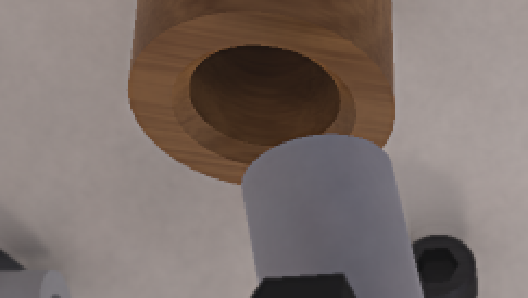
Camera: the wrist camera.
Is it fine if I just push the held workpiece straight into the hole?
No. Tilt the held workpiece's back end 10° to the left and 2° nearer to the camera, pivoting on its tip. Shift the held workpiece 0.005 m to the left and 0.002 m further from the camera. Then slide it straight in.
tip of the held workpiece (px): (318, 180)
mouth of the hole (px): (265, 111)
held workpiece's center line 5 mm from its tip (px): (328, 227)
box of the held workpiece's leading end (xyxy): [241, 134, 392, 221]
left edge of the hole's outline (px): (188, 105)
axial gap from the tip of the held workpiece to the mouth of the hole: 0.009 m
